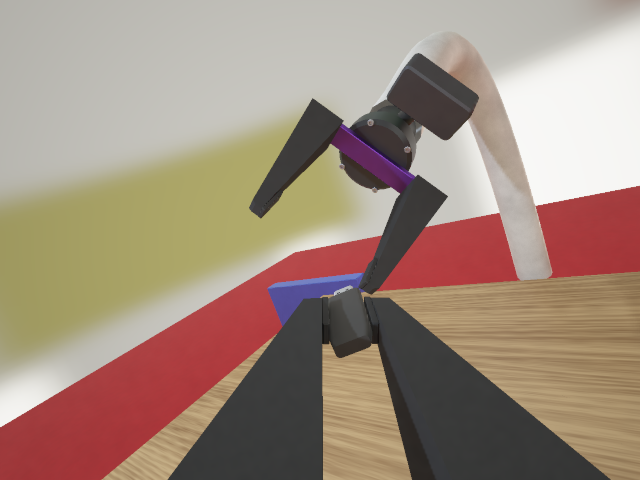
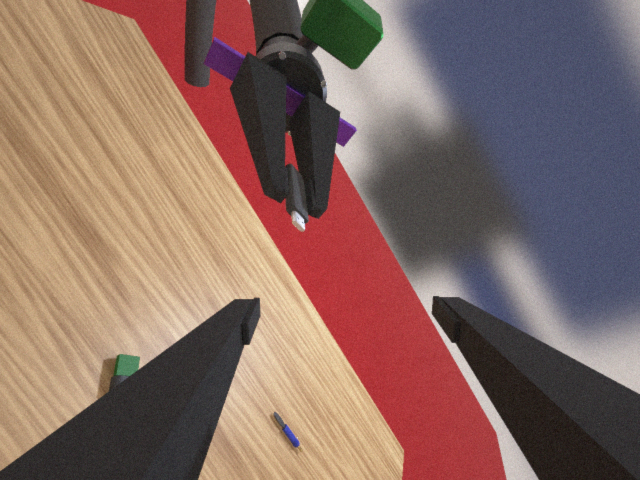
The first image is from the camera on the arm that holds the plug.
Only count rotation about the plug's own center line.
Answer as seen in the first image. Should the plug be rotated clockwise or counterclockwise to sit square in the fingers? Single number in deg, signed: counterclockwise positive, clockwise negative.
-23
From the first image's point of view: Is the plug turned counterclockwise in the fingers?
yes
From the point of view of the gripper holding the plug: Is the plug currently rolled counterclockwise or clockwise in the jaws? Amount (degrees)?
counterclockwise, 23 deg
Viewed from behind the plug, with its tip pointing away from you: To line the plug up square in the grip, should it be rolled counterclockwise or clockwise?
clockwise
